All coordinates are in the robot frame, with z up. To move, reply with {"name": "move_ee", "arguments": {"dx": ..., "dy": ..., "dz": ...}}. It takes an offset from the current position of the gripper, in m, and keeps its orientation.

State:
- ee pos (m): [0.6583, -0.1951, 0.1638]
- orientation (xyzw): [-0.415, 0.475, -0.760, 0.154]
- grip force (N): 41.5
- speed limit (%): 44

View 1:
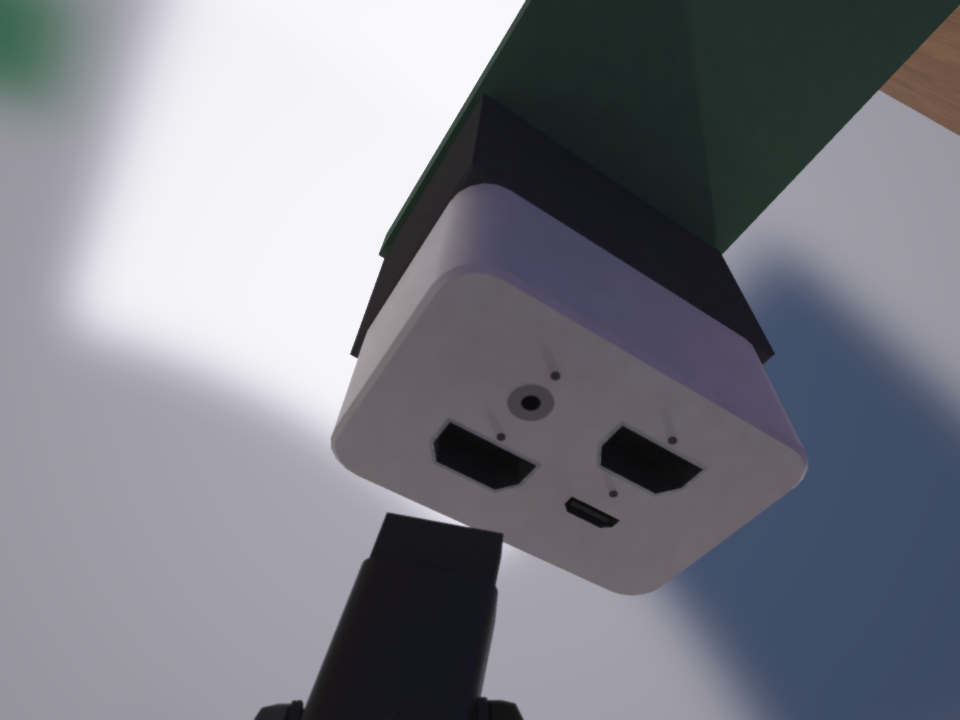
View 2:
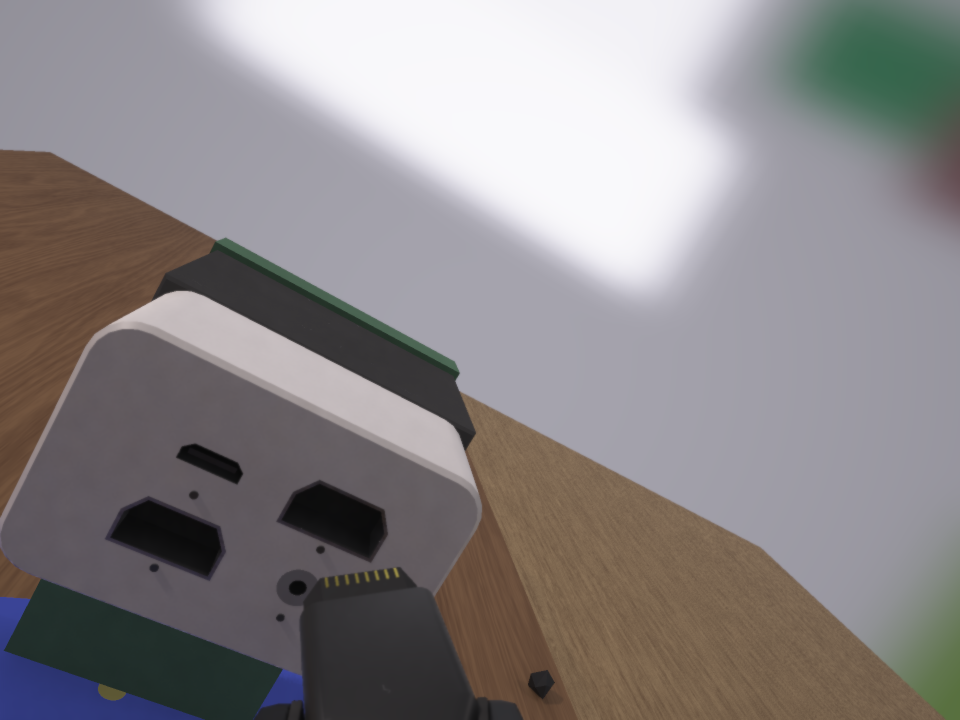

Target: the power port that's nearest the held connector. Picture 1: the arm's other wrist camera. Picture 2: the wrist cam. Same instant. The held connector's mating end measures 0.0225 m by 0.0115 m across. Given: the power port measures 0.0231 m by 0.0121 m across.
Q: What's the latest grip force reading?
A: 41.5 N
